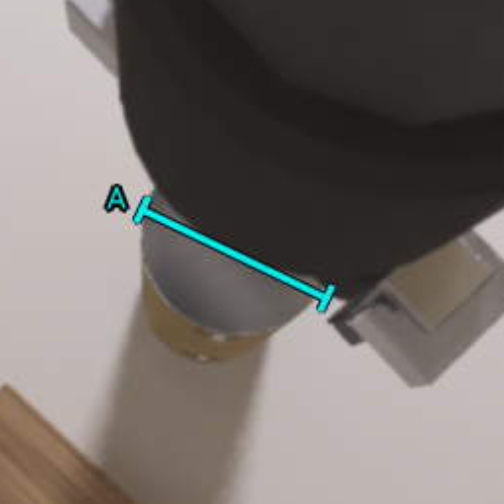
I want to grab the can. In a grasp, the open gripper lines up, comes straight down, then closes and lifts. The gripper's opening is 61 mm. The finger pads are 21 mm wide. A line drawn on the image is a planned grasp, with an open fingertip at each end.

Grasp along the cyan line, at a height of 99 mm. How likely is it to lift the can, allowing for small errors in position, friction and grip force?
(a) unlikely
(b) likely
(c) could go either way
b
